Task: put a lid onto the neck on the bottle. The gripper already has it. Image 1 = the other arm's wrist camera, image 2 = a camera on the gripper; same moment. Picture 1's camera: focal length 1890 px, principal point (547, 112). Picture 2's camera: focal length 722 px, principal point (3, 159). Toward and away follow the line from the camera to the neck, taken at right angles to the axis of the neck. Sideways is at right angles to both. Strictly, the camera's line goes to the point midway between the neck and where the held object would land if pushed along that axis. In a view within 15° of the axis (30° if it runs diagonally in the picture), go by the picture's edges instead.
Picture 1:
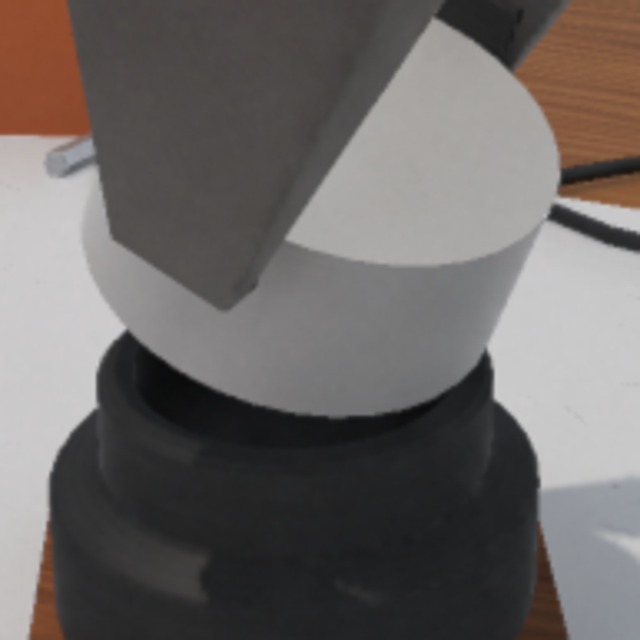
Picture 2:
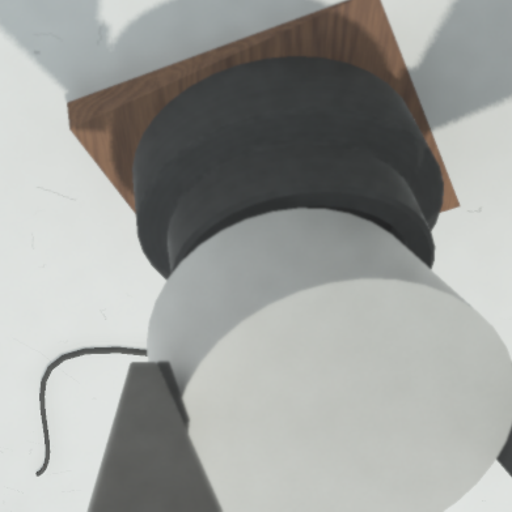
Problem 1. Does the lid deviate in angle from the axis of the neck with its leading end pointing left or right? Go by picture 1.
Left

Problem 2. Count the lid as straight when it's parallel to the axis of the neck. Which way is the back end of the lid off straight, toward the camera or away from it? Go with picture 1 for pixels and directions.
Toward the camera, by 15.6°.

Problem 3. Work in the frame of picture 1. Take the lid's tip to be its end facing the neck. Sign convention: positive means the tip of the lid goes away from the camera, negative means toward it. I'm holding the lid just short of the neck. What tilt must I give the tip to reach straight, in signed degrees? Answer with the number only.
-15.6

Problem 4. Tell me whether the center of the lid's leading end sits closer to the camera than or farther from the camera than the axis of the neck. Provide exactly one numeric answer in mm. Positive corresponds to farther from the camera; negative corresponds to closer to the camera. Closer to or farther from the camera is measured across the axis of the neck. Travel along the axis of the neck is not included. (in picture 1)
5.5

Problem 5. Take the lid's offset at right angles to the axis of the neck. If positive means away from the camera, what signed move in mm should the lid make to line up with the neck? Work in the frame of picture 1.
-5.5 mm

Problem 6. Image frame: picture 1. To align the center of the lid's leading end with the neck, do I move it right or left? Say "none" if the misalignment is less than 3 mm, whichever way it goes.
none
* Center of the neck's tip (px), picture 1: (297, 361)
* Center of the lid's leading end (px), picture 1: (294, 259)
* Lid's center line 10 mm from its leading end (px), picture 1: (314, 204)
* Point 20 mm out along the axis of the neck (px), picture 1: (296, 226)
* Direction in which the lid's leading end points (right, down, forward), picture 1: [-0.33, 0.76, 0.55]
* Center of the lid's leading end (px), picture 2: (286, 334)
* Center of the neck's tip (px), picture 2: (299, 277)
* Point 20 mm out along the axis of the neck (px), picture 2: (323, 359)
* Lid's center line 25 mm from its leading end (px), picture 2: (340, 420)
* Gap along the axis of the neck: 12.5 mm
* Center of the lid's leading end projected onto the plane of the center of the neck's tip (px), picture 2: (274, 285)
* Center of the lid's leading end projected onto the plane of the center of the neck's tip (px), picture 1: (294, 341)

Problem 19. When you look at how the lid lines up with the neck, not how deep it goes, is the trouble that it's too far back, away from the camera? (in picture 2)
Yes
